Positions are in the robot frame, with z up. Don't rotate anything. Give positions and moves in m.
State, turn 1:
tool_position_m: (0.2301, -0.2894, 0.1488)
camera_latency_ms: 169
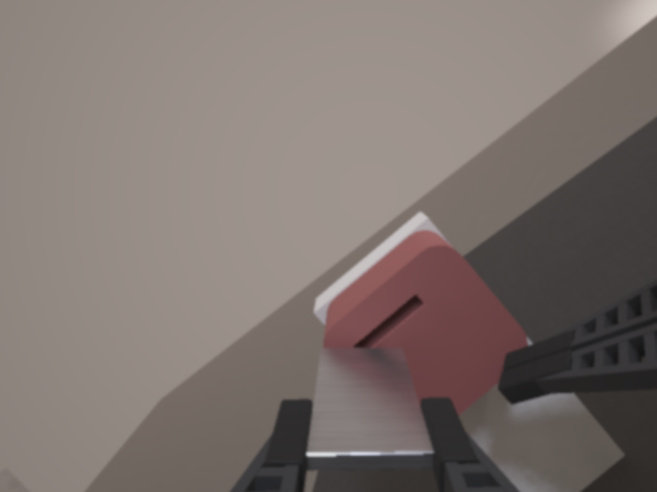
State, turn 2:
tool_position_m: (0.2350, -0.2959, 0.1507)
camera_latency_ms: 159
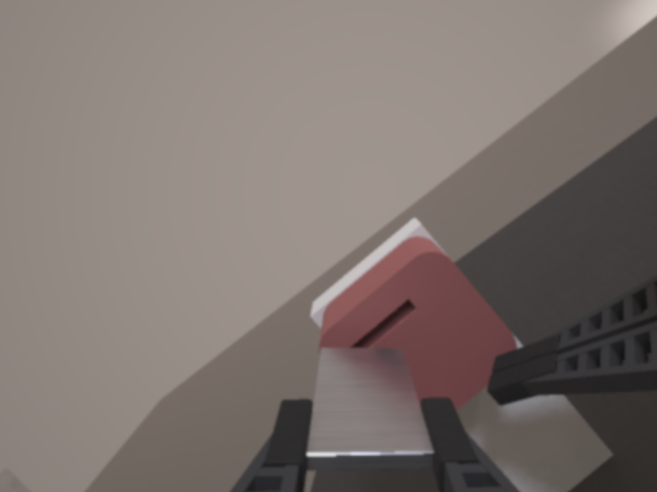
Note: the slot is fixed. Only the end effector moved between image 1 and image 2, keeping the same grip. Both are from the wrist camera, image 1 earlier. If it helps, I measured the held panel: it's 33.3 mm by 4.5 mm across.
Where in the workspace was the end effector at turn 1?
(0.2301, -0.2894, 0.1488)
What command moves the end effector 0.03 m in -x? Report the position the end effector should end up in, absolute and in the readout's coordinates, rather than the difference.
(0.2050, -0.2959, 0.1507)
